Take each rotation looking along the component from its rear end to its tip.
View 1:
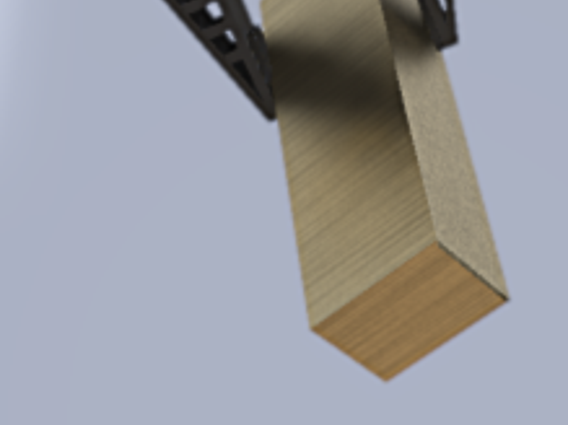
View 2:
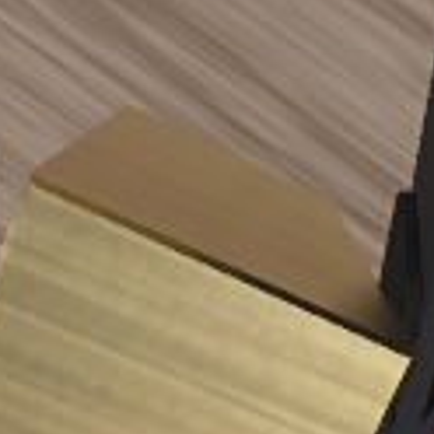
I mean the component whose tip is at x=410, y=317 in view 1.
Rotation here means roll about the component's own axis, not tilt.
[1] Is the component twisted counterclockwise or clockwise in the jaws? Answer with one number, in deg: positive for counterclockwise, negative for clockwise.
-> -19
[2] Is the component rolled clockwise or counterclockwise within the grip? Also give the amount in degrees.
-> 19° clockwise
